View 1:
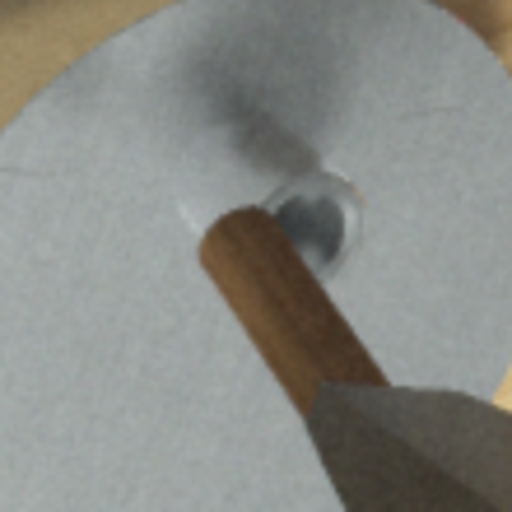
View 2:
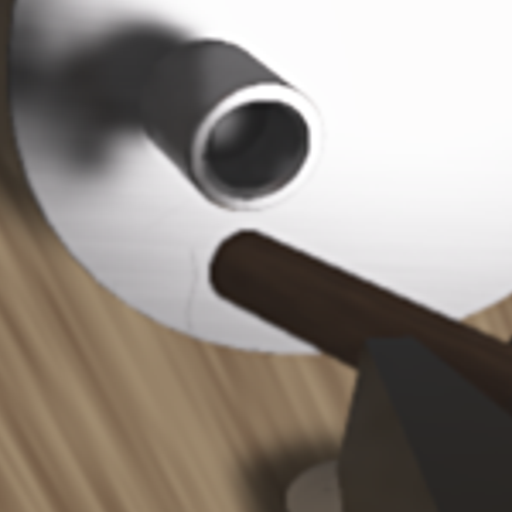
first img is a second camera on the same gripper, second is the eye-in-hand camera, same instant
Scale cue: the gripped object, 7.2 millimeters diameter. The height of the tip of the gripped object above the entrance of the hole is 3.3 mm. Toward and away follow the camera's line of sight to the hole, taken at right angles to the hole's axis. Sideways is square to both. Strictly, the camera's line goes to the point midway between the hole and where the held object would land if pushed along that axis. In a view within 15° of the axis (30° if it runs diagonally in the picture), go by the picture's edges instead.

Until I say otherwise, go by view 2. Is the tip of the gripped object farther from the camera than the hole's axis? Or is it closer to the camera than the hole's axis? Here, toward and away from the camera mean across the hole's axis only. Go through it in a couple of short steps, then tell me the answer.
View 2: tip at x=238, y=264, hole at x=257, y=149
View 1: tip at x=232, y=235, hole at x=306, y=242
Let g be the gap along the axis, d the offset away from view 2's camera, and s the offset to the right in view 2
s ≈ -8.4 mm
In view 2 it looks 6.3 mm out along the axis: 0.53 g + 0.85 d + 0.04 s = 6.3
In view 1 it looks -4.8 mm out along the axis: 0.67 g - 0.15 d + 0.73 s = -4.8
Solving: g = 3.3 mm, d = 5.8 mm
=> farther

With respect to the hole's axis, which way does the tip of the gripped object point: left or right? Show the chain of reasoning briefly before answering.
Tip at x=238, y=264
30 mm back along its center line: x=483, y=384
If it were straight, that would be at x=393, y=436
The difference has a component of 101.1 px right
At about 13.8 px/mm, that's 101.1 / 13.8 = 7.3 mm
Its back end leans asin(7.3 / 30) = 14° that way, so its tip points left
=> left
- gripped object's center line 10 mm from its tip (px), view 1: x=290, y=319
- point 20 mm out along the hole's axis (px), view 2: x=356, y=240
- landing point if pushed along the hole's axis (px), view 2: x=224, y=248
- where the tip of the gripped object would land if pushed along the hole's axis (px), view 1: x=215, y=217
